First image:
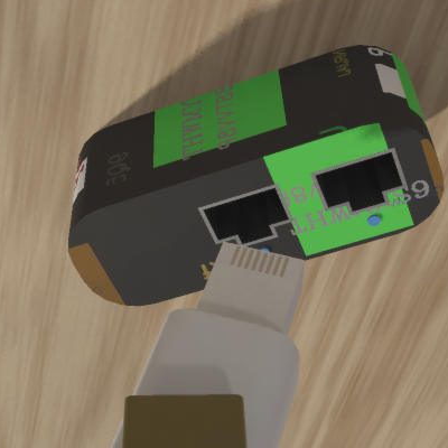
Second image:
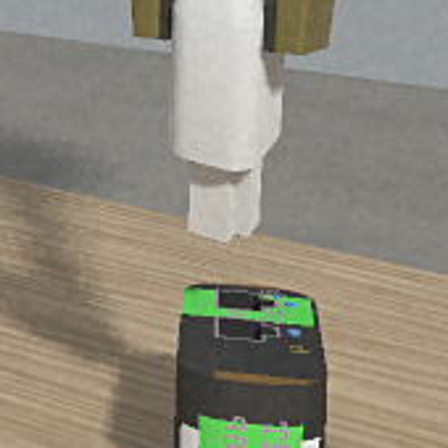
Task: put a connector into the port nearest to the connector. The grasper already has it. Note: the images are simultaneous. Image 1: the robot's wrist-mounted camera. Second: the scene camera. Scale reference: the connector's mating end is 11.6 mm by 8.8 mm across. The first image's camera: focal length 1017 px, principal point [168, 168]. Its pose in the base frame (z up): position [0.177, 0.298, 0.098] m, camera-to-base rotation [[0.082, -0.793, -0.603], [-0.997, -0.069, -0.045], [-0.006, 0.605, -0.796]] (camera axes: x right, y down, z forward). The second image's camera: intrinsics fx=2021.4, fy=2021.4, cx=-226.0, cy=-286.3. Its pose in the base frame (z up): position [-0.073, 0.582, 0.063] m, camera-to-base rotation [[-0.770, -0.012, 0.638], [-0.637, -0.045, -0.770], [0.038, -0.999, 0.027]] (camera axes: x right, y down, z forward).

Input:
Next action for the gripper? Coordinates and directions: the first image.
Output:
Swing the connector's tail end 19.8° right and 6.1° toward the camera, pivoting on its leading end. Roll it 20.8° counterclockwise, as seen from its tail end. Shift the connector 1.9 mm left and 4.2 mm away from the camera. Then guide it straight in.
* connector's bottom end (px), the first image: [263, 264]
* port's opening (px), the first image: [246, 214]
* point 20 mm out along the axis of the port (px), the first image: [253, 305]
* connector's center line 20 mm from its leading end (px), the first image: [221, 380]
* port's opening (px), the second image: [240, 328]
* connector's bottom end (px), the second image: [221, 221]
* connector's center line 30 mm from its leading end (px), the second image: [227, 58]
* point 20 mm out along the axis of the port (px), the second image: [244, 204]
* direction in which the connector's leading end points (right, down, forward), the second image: [0.04, 0.95, 0.32]
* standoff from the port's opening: 16.3 mm
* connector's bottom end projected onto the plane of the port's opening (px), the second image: [217, 321]
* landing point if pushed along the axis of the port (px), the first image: [256, 192]
